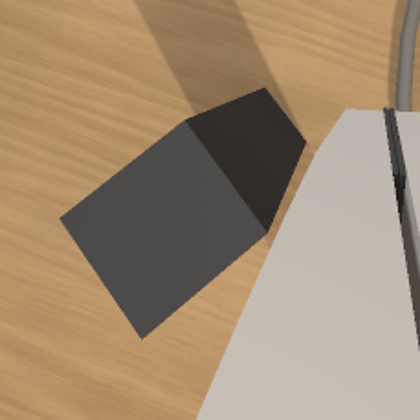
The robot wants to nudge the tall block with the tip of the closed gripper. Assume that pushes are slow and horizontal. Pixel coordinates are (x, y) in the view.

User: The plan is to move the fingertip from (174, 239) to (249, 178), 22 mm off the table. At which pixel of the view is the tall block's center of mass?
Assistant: (226, 166)

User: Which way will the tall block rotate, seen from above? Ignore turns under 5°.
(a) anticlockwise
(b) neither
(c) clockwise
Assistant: a
